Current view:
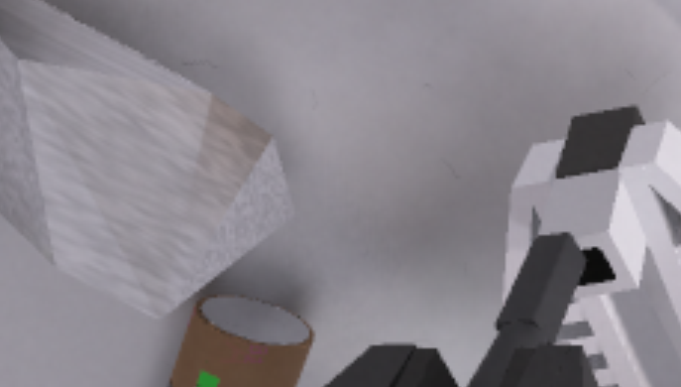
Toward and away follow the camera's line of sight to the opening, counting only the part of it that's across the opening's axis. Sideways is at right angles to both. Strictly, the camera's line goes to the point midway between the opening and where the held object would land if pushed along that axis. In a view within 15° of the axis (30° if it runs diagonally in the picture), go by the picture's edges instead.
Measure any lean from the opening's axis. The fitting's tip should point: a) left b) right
a
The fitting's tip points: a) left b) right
b
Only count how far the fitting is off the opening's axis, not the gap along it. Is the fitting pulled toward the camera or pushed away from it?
pulled
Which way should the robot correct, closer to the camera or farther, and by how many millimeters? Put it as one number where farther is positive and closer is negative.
+2.1 mm
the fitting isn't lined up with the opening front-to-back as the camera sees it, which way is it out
forward, toward the camera
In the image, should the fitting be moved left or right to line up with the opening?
Right
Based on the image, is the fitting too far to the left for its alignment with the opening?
Yes
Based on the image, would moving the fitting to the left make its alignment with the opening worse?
Yes
